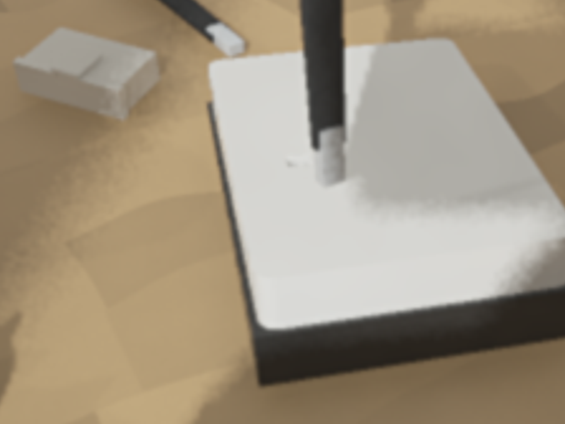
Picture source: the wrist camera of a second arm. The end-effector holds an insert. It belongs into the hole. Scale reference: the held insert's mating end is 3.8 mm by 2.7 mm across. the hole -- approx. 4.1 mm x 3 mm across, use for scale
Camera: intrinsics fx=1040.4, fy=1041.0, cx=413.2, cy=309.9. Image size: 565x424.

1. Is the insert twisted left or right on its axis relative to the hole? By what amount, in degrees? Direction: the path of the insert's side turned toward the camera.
Hard to tell from this view: probably between 13° left and 34° right. I'd look again from closer, or from another side.
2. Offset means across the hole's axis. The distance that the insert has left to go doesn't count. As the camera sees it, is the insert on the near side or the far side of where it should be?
the near side
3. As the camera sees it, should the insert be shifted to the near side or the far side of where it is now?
the far side
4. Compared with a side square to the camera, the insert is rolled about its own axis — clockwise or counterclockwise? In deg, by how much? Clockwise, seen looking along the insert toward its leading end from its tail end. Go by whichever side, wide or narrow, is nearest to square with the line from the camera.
Can't tell exactly from this view: somewhere between 5° counterclockwise and 53° counterclockwise. A closer look or another angle would help.
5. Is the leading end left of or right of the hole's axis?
Right
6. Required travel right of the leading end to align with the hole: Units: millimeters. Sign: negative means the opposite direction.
-5.0
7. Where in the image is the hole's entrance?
[299, 161]
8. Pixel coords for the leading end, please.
[330, 181]
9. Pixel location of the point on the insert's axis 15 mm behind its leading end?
[326, 91]
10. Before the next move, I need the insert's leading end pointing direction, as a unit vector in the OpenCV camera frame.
[-0.01, 0.79, 0.62]
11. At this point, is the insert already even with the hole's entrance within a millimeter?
No
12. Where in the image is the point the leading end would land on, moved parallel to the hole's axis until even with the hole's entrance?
[333, 238]
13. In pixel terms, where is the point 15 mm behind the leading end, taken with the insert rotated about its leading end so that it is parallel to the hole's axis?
[326, 91]
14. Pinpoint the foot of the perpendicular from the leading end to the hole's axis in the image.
[295, 106]
